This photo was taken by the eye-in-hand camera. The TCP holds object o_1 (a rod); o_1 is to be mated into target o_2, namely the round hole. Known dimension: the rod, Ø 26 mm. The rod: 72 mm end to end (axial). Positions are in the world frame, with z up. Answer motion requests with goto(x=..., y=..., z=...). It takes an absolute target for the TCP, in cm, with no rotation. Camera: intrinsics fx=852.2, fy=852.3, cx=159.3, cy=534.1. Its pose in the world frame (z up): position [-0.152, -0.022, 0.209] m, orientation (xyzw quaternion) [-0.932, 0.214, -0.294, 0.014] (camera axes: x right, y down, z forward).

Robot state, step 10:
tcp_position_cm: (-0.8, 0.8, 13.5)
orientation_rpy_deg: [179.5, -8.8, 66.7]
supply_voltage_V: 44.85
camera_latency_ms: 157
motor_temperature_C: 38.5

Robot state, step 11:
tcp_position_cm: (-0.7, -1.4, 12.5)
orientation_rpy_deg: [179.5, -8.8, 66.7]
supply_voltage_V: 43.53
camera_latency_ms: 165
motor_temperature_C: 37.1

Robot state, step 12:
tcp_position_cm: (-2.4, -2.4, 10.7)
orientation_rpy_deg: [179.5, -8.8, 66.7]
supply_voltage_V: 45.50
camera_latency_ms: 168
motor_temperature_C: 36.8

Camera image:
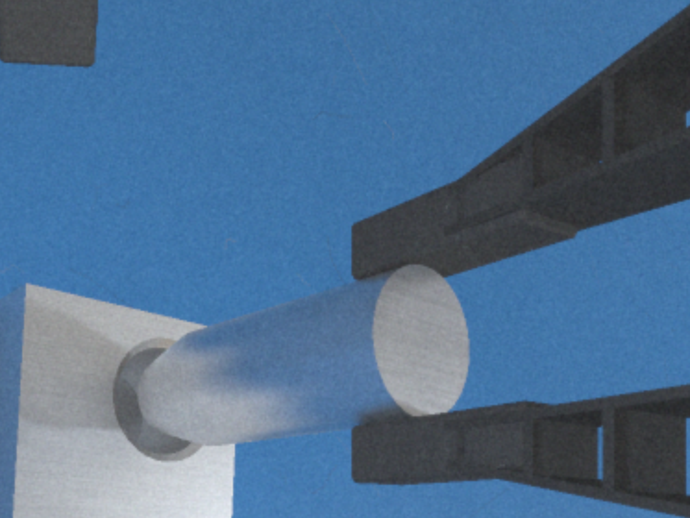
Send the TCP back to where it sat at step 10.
goto(x=-0.8, y=0.8, z=13.5)
